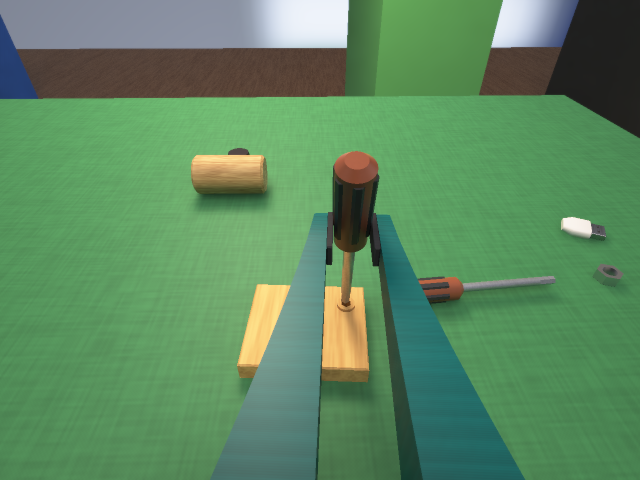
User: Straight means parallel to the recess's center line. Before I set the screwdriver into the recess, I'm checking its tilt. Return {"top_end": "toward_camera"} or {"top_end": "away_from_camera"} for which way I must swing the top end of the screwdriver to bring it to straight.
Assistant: {"top_end": "away_from_camera"}
